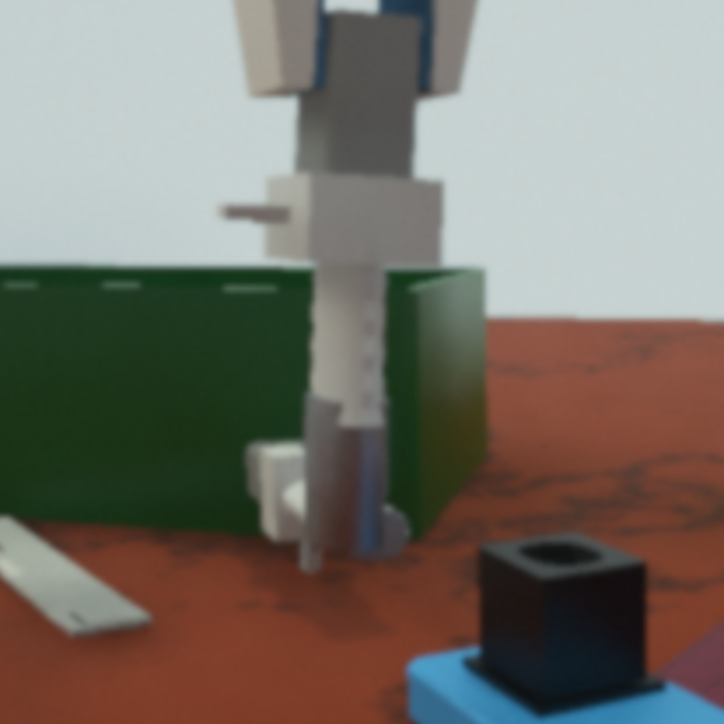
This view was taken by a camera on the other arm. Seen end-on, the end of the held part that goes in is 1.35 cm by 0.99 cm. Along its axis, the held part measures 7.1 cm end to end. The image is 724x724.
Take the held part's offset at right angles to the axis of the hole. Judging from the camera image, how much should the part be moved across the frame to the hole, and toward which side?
30.7 mm toward the right
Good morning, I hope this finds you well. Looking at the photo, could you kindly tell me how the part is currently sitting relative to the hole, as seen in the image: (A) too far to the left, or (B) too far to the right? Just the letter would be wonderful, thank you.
A
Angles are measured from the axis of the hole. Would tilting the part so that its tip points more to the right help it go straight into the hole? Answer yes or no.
yes
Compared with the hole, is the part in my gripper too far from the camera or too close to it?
It's too close to the camera.
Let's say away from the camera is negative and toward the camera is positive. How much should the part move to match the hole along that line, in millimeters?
-10.3 mm
